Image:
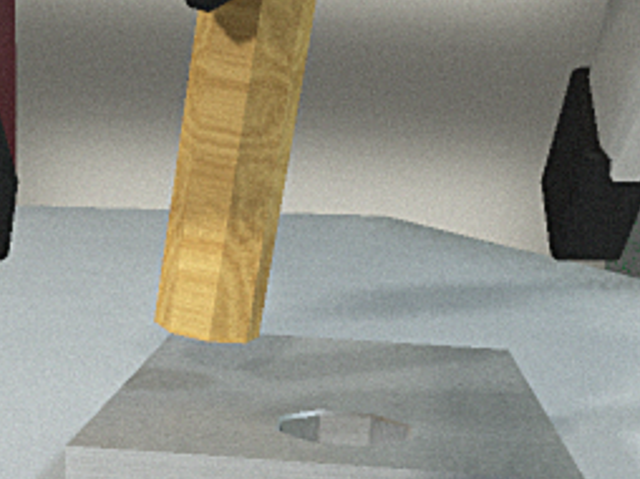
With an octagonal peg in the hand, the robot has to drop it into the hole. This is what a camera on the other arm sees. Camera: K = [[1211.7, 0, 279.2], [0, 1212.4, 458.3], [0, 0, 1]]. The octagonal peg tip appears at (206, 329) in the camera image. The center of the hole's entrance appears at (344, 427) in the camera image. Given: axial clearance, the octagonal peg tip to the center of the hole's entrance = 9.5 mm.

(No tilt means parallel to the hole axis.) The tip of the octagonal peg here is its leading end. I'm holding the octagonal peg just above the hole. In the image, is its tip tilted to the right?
No

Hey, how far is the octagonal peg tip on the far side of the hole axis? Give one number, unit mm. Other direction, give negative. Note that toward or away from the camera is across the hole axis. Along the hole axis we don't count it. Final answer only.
30

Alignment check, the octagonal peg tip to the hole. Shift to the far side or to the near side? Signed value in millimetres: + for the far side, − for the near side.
-30

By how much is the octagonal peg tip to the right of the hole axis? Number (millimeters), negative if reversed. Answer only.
-24

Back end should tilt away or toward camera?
away

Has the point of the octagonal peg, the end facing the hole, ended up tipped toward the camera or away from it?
Away from it
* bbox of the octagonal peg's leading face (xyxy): [156, 315, 256, 343]
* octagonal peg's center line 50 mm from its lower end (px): (251, 42)
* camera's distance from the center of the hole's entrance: 19.5 cm
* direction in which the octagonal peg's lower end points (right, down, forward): [-0.17, 0.93, 0.31]
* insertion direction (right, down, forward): [-0.05, 0.96, 0.27]
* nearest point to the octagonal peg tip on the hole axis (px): (348, 369)
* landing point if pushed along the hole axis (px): (204, 380)
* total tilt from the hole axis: 7°
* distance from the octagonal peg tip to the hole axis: 39 mm
